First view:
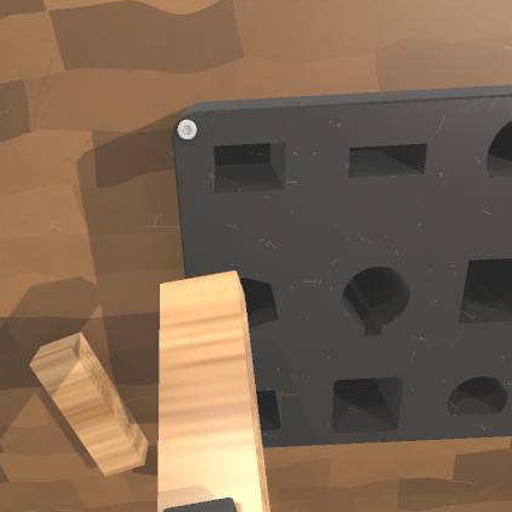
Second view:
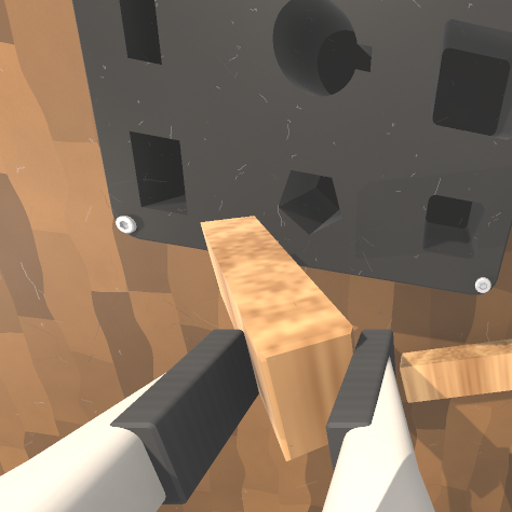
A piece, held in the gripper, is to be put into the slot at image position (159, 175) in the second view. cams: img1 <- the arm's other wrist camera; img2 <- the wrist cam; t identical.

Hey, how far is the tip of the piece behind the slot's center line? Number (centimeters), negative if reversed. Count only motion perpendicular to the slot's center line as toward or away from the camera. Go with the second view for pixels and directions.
-2.2
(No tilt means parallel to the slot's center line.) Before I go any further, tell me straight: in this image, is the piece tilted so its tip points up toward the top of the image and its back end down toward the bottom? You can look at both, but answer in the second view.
Yes
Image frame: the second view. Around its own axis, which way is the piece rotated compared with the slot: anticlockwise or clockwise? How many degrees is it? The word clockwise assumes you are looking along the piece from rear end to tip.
10° anticlockwise
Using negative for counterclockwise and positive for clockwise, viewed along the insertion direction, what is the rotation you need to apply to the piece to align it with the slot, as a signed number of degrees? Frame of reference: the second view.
+10°
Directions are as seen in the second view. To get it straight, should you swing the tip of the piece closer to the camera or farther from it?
closer
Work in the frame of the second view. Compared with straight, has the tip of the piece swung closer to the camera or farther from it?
farther
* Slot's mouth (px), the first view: (249, 168)
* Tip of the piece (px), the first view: (203, 287)
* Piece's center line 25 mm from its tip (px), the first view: (207, 359)
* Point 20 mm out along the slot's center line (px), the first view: (253, 181)
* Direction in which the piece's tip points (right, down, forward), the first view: [-0.08, -0.81, 0.58]
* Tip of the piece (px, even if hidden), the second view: (236, 255)
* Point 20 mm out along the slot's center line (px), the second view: (119, 182)
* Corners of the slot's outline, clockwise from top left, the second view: (129, 131), (179, 140), (187, 215), (141, 207)
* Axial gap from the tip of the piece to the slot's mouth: 2.0 cm
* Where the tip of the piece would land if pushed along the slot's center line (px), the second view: (260, 239)
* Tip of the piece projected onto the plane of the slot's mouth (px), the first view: (205, 262)
